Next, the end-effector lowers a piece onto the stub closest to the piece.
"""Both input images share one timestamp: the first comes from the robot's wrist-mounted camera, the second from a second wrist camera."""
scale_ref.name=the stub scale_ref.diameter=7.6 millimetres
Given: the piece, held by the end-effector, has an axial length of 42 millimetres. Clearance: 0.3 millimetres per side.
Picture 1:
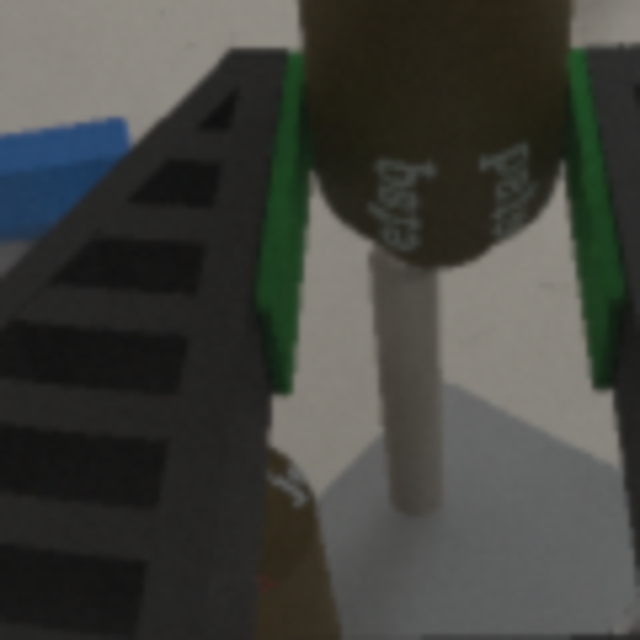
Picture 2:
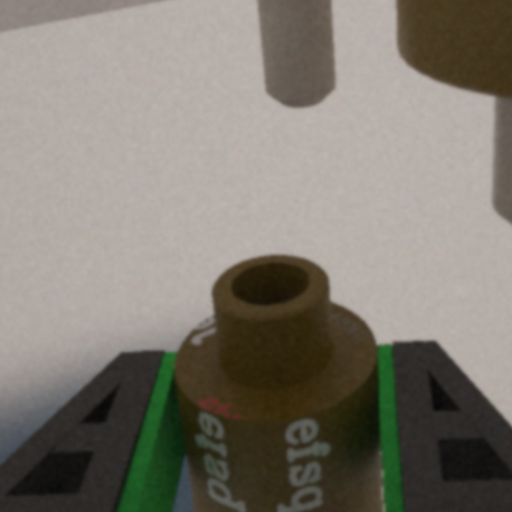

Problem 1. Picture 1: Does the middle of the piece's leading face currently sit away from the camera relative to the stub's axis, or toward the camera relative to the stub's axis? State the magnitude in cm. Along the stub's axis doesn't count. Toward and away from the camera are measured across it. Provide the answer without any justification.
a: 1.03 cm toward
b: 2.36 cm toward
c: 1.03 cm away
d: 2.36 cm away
a
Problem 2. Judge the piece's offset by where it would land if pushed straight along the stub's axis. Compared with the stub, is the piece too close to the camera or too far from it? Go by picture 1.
Too close
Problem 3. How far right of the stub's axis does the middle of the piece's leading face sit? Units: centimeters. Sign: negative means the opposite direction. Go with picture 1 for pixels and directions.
0.36
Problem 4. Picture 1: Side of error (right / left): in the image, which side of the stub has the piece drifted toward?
Right
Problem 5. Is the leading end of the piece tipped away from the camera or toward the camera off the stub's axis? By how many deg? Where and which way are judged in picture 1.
away, 3°
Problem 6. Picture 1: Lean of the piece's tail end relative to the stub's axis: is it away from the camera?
no
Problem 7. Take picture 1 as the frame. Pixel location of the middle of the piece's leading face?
[438, 220]
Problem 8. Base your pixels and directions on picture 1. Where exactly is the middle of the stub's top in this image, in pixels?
[403, 249]
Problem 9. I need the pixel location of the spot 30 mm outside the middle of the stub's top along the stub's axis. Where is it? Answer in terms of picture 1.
[393, 40]
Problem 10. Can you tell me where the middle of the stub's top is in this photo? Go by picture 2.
[301, 99]
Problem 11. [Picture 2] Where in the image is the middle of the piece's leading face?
[270, 283]
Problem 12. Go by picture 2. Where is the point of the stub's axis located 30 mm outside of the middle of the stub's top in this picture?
[318, 327]
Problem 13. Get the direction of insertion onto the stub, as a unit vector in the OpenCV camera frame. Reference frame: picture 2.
[-0.05, -0.91, -0.40]
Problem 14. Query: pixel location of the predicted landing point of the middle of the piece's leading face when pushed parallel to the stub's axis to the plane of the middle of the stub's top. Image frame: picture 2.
[256, 142]
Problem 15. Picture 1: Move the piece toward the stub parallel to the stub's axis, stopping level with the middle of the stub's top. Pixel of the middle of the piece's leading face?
[440, 322]
